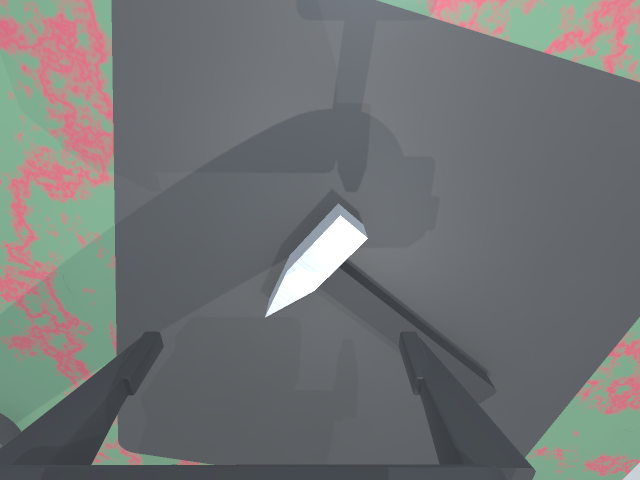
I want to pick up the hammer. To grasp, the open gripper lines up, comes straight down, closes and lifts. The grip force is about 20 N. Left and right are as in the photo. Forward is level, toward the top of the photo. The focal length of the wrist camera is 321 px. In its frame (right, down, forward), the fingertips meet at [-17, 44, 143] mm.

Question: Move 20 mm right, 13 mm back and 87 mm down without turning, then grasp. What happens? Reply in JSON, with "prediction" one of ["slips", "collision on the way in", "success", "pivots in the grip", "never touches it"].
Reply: {"prediction": "success"}

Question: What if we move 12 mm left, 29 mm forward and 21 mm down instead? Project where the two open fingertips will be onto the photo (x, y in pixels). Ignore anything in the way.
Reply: [143, 259] and [368, 259]

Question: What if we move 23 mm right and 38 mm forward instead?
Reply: [201, 264] and [466, 264]

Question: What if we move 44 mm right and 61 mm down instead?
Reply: [278, 270] and [448, 270]
